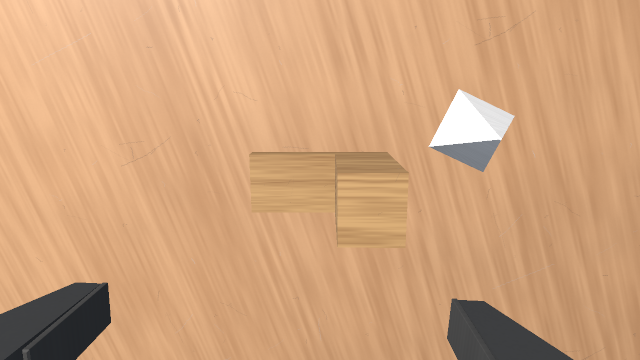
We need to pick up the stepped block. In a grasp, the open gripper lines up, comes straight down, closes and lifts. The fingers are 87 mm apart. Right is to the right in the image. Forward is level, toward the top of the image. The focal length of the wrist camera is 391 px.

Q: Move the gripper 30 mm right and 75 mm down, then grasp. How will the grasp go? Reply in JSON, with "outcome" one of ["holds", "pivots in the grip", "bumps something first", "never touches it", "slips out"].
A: {"outcome": "never touches it"}

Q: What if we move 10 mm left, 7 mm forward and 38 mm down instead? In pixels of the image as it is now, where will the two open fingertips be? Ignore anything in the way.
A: (139, 228) and (389, 239)

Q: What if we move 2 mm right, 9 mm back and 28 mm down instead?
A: (164, 285) and (428, 297)

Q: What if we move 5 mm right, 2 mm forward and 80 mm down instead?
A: (216, 208) and (407, 216)

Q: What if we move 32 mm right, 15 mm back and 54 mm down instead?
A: (266, 267) and (485, 277)

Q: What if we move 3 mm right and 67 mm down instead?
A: (201, 220) and (406, 229)

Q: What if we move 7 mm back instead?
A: (113, 325) and (447, 340)

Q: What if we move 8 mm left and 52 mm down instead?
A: (161, 232) and (386, 242)
